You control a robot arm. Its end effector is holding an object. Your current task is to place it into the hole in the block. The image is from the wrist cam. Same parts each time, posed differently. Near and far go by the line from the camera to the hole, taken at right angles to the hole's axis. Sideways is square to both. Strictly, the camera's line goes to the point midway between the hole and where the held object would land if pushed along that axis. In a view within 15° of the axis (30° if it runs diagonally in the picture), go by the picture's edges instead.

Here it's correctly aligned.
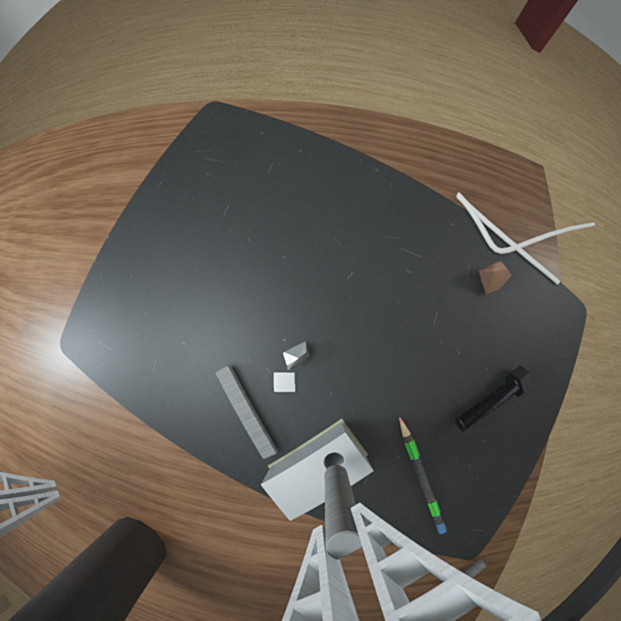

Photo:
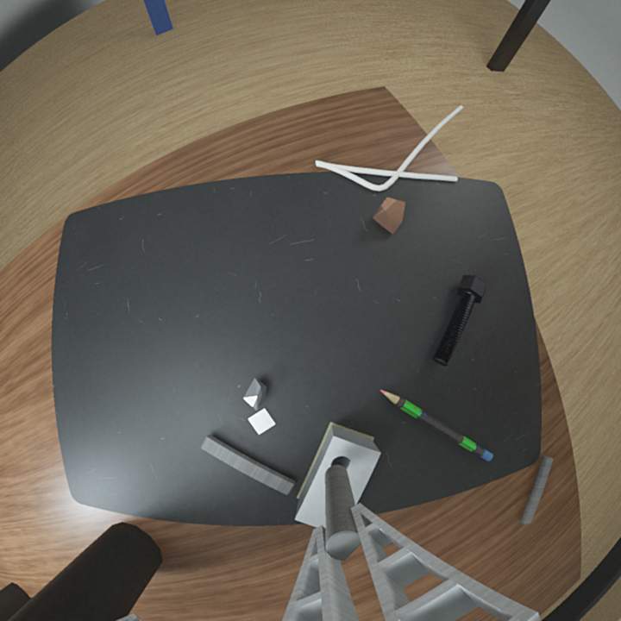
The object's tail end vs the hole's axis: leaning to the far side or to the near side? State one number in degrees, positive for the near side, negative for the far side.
-0.1

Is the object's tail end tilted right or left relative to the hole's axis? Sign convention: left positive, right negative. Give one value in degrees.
-0.1

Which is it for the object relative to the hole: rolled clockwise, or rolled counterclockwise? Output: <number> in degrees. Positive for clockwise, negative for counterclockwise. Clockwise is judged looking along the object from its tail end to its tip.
11.9
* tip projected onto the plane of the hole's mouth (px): (334, 462)

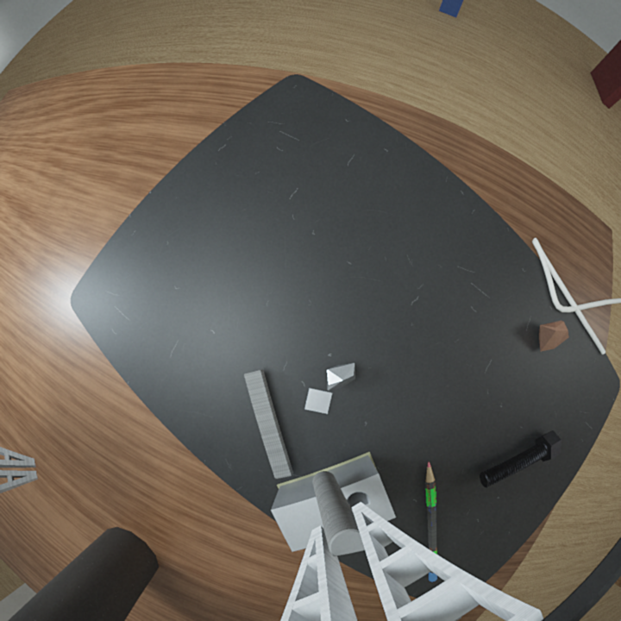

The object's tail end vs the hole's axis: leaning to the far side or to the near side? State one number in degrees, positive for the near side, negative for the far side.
2.3

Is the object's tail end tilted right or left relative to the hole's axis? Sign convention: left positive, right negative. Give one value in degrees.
-6.3

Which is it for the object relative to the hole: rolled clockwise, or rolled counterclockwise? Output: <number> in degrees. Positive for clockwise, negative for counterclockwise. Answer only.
12.8
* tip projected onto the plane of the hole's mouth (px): (324, 480)

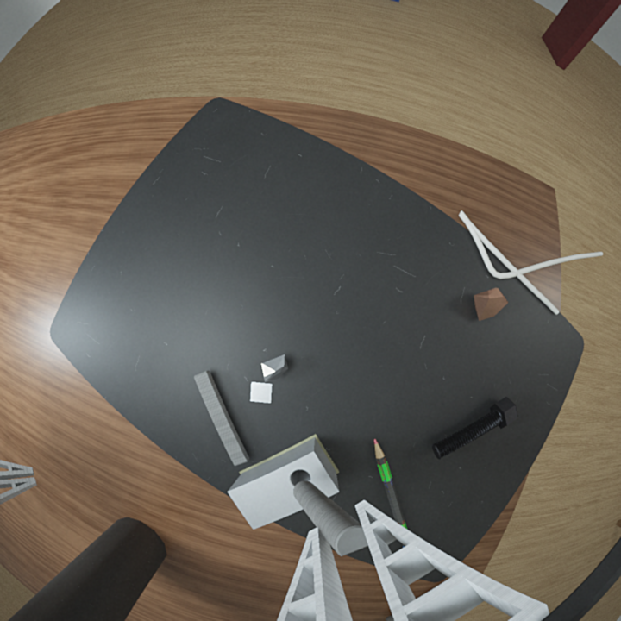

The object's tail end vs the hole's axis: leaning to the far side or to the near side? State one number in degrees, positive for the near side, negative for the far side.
10.9

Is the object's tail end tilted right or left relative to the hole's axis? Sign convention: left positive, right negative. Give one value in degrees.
-14.1

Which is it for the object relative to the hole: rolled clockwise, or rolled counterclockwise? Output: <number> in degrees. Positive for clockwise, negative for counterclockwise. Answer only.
16.2
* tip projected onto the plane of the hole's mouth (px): (306, 476)

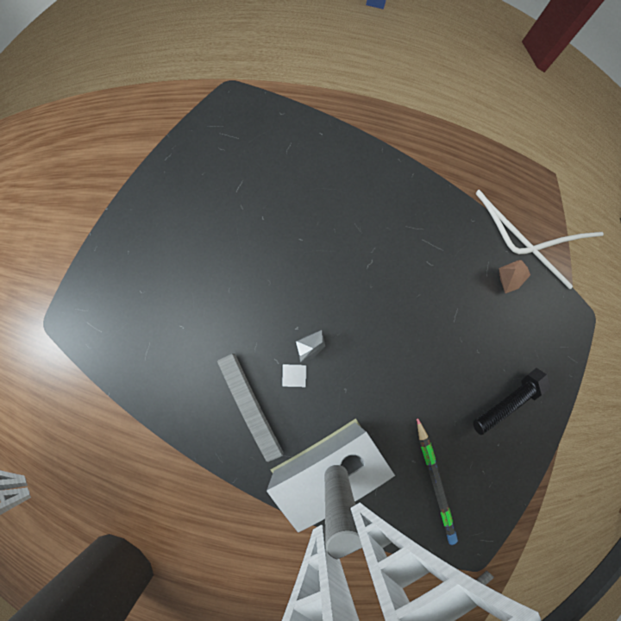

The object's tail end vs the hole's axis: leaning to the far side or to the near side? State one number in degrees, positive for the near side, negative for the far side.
-0.4

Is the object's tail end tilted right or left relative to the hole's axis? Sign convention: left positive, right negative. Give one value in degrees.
3.3

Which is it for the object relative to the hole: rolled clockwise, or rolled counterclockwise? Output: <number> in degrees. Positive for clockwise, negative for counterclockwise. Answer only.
0.2
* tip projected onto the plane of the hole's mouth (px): (335, 474)

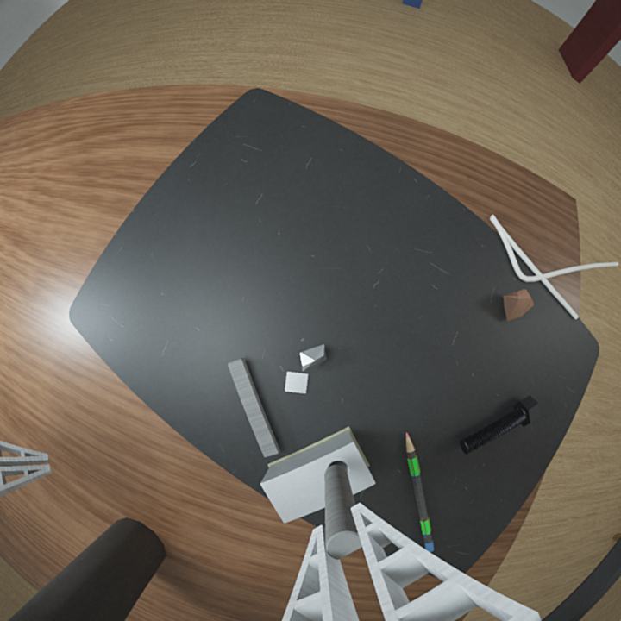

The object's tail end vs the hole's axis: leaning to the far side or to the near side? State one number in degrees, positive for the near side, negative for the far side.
0.0

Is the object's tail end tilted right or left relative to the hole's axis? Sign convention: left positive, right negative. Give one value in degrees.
0.0

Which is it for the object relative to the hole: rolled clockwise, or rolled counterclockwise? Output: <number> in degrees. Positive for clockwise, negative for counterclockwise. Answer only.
-7.7
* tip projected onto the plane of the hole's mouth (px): (334, 464)
